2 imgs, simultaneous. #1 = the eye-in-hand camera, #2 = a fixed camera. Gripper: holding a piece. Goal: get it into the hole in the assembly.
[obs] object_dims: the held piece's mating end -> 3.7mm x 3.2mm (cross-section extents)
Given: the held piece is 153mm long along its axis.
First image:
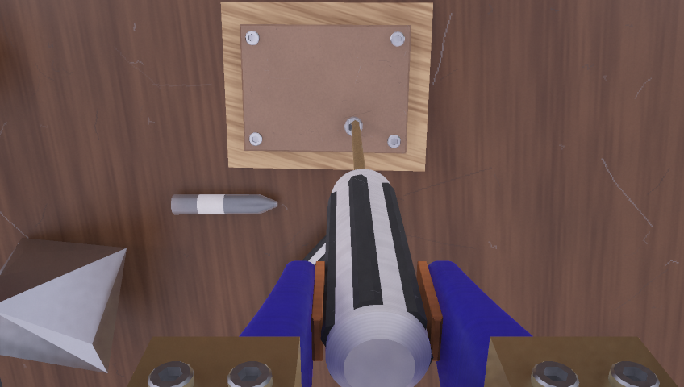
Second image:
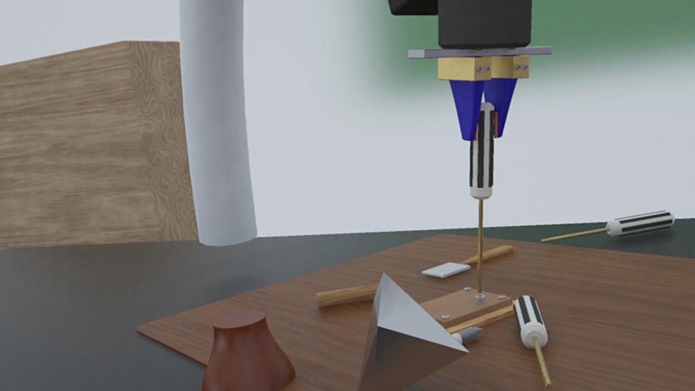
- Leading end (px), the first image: (355, 124)
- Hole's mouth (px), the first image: (353, 127)
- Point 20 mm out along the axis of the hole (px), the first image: (351, 134)
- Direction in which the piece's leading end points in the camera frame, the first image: [0.00, -0.38, 0.93]
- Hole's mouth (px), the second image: (480, 295)
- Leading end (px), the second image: (479, 292)
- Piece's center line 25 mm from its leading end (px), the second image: (479, 262)
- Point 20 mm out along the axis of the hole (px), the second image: (477, 272)
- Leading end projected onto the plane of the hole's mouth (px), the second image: (479, 295)
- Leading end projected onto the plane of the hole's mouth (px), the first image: (355, 123)
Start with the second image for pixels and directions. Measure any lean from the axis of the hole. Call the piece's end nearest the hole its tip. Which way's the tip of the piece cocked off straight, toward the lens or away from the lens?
Away
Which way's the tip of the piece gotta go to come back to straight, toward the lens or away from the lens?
Toward
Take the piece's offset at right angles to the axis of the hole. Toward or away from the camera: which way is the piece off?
Away from the camera
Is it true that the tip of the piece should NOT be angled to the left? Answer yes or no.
yes
